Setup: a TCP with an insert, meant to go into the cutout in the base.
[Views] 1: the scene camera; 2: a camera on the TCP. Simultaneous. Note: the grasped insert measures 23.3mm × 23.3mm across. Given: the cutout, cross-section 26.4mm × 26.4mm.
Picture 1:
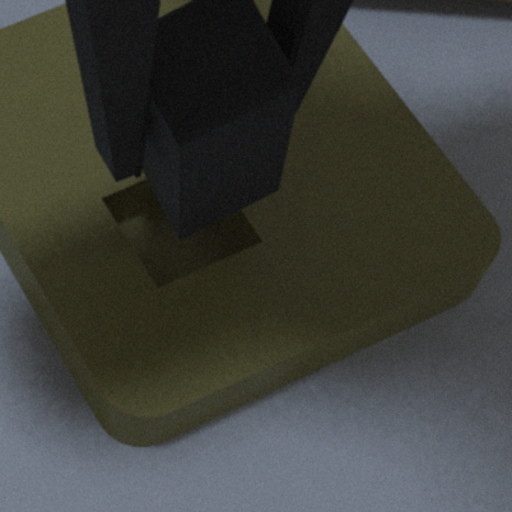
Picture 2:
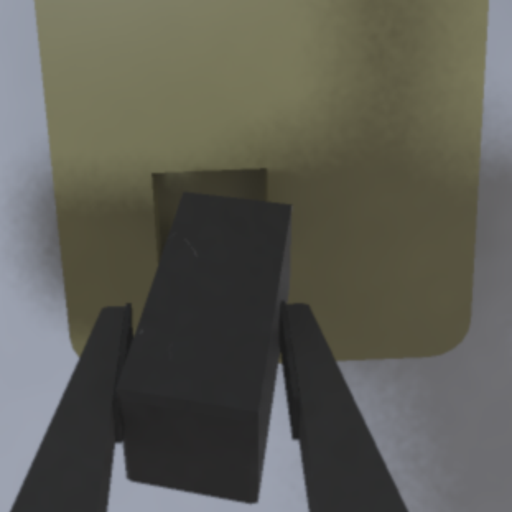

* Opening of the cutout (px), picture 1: (181, 219)
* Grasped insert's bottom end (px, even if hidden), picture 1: (204, 171)
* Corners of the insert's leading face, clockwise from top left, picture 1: (138, 153), (225, 109), (270, 190), (182, 235)
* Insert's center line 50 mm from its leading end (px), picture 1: (209, 58)
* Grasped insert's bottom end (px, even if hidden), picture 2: (238, 235)
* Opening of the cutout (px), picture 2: (211, 221)
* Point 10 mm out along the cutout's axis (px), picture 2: (212, 246)
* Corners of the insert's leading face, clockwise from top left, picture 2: (189, 192), (287, 204), (285, 277), (193, 265)
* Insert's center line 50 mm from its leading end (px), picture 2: (187, 451)
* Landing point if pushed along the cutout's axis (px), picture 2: (236, 210)
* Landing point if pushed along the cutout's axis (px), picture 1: (198, 200)
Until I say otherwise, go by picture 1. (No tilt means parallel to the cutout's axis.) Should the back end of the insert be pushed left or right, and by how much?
Right, 4°
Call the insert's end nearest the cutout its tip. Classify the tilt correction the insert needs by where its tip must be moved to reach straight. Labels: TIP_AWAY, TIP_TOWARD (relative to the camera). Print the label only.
TIP_TOWARD
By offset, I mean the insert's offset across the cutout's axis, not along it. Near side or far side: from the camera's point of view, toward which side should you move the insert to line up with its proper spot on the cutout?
Near side
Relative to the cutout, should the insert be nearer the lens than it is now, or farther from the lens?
Nearer
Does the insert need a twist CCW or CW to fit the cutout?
It needs a 2° twist CCW.
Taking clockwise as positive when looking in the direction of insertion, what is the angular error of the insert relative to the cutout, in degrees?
2°
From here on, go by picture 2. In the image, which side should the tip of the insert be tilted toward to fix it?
Left
